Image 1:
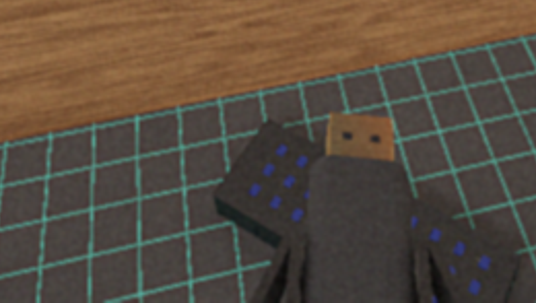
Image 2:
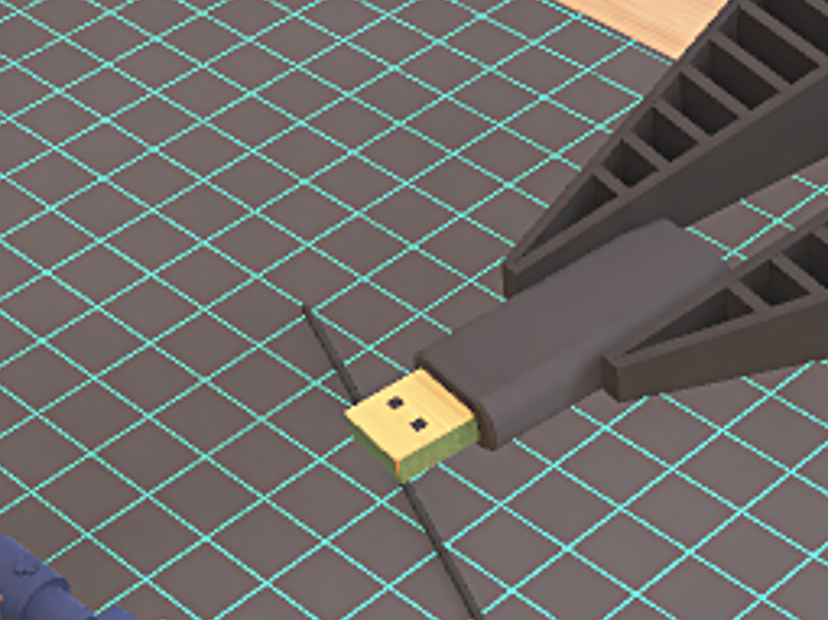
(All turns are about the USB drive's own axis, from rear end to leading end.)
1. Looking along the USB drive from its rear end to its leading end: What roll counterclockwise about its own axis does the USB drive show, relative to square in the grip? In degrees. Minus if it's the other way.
-7
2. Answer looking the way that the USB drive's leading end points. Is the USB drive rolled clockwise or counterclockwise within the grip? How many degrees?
clockwise, 7°
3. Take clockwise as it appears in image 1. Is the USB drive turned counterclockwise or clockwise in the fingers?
clockwise
